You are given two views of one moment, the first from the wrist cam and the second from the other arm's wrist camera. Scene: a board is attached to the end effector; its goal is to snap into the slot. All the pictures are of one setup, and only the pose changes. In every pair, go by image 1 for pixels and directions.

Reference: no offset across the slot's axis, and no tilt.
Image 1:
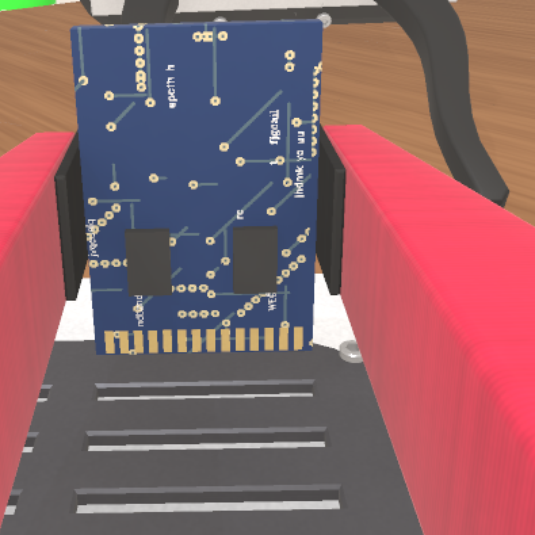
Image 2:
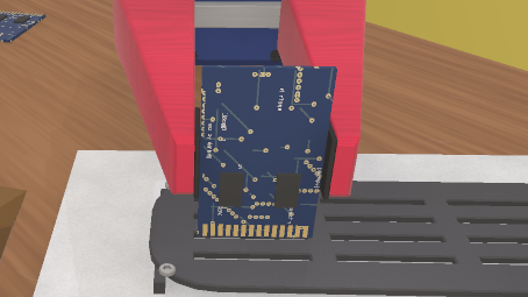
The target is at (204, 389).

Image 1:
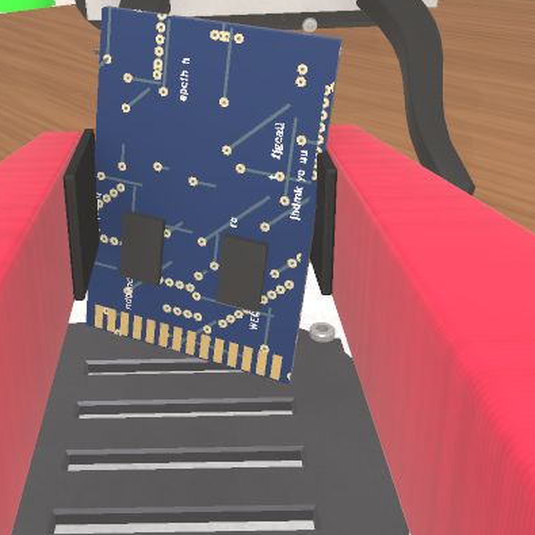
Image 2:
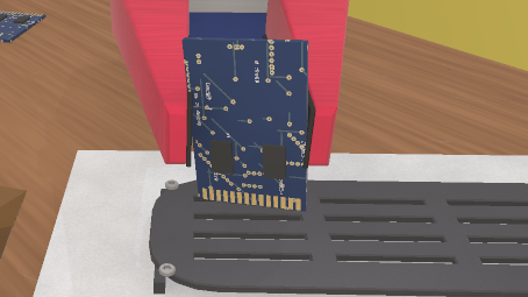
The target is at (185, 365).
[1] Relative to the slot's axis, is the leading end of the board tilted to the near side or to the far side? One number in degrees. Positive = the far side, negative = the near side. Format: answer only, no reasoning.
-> -1.3
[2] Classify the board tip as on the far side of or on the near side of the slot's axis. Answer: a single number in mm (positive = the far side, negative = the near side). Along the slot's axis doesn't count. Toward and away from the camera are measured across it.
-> -10.3
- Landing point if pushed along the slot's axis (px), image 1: (186, 410)

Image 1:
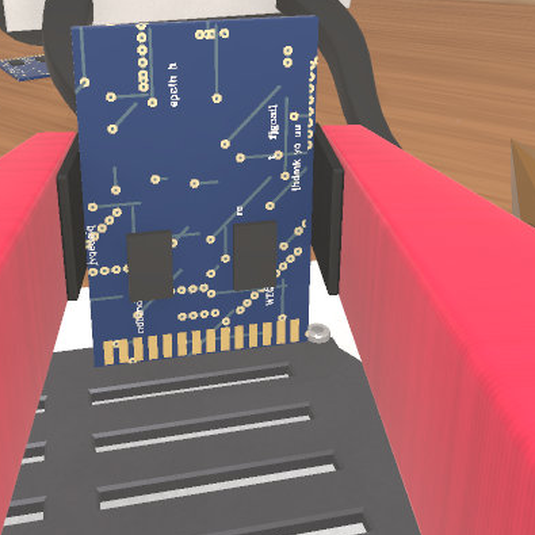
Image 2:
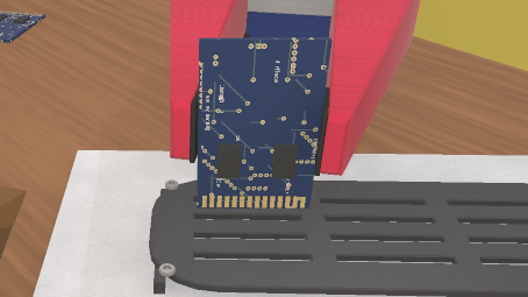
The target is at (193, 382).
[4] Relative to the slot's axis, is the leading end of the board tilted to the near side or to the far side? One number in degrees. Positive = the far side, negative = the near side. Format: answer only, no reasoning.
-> -1.3
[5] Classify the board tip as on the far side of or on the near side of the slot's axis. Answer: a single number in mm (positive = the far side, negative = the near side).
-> -7.4
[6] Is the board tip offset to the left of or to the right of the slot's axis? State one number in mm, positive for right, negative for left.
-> +1.5
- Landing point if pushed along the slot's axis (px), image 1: (204, 415)

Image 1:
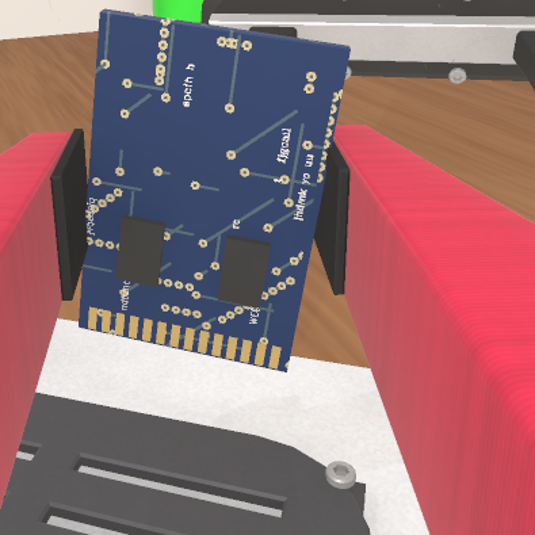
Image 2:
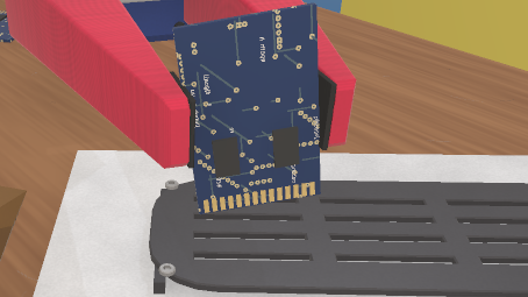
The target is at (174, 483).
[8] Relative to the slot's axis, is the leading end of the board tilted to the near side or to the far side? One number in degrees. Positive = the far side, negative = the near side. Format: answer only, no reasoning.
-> +3.0
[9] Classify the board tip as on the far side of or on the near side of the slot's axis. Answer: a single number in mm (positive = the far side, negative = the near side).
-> +4.5
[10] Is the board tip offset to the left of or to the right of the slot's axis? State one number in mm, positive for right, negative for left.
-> +1.7
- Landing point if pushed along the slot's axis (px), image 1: (185, 459)

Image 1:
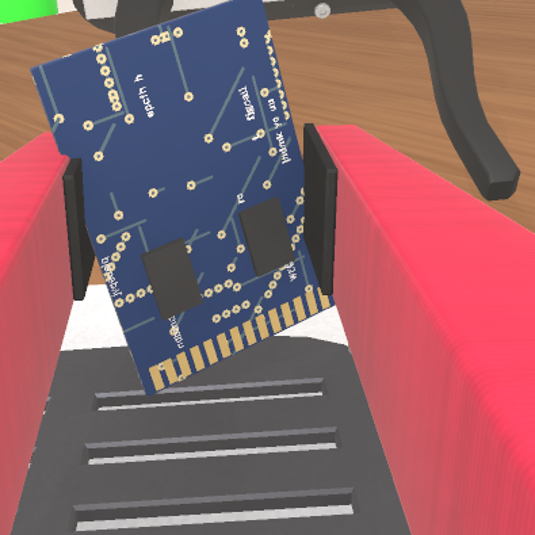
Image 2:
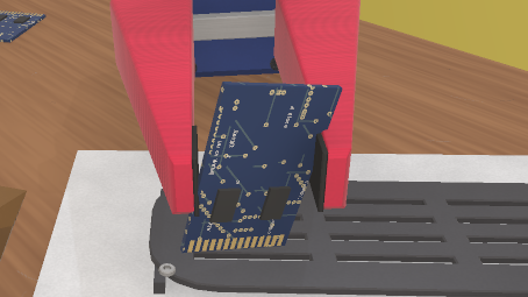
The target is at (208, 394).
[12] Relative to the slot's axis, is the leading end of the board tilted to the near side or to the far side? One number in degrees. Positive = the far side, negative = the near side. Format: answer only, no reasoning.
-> -1.2
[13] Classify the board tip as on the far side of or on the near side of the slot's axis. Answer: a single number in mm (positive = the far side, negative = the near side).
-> +3.2
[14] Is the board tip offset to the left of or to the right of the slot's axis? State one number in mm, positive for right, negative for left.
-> +5.5
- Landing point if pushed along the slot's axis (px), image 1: (246, 376)

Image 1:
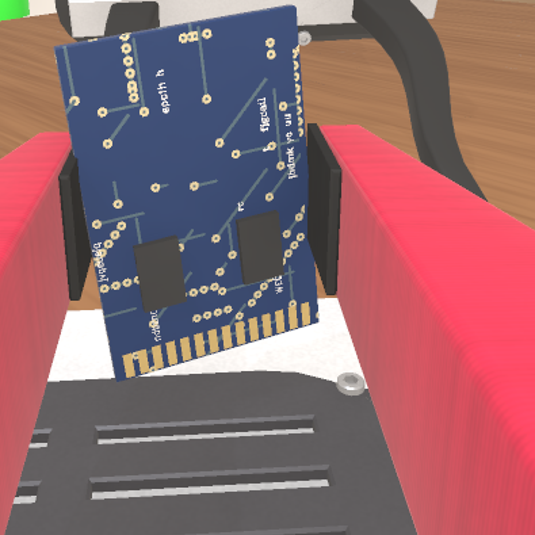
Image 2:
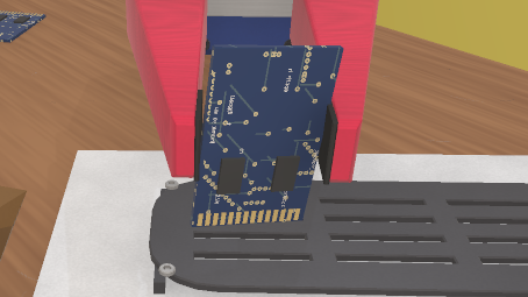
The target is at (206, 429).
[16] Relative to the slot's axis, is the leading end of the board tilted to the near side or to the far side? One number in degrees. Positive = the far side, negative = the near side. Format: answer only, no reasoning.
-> +0.6
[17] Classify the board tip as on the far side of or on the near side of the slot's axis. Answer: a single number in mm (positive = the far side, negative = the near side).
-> +2.0
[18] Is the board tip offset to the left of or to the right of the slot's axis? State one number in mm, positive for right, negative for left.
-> +2.3
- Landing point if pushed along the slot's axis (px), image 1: (221, 419)
